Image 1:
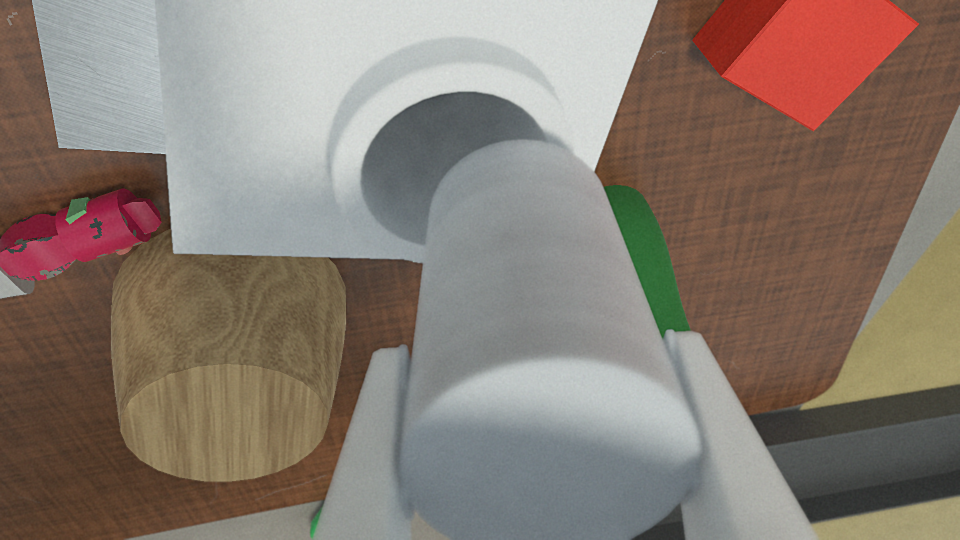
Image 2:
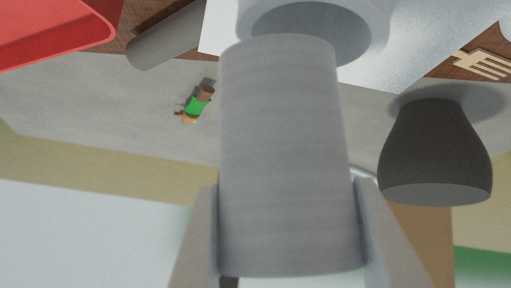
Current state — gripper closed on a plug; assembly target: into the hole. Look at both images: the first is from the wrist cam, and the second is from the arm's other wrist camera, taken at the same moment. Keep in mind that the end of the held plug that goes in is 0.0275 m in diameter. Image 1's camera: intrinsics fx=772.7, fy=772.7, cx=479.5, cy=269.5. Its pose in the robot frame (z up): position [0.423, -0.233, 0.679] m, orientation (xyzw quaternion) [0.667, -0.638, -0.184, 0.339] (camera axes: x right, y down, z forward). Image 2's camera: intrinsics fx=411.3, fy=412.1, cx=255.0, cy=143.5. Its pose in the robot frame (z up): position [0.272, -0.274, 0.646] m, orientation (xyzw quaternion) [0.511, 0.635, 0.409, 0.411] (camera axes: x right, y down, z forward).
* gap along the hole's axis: 8 mm

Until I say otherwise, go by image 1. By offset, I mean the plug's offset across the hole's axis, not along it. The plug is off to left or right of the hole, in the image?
Right
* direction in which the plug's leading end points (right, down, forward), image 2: [-0.06, -0.98, 0.18]
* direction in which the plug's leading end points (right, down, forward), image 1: [-0.03, -0.59, 0.81]

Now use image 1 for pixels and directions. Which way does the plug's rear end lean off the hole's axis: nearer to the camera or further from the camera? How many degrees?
10° nearer

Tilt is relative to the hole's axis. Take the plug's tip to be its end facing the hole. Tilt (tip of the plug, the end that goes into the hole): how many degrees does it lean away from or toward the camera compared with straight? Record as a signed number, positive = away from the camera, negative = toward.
10°
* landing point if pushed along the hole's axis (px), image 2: (279, 28)
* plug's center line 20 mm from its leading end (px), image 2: (282, 146)
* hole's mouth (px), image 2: (310, 40)
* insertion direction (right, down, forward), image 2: [0.10, -0.94, 0.33]
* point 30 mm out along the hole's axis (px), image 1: (498, 324)
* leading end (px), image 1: (518, 221)
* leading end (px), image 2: (276, 59)

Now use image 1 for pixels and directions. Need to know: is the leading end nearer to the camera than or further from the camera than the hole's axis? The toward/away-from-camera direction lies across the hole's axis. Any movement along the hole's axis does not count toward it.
further
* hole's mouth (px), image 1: (456, 175)
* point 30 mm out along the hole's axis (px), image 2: (301, 159)
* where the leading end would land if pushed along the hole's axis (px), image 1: (507, 187)
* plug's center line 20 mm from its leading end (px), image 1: (529, 307)

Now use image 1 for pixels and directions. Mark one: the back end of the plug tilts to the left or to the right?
left
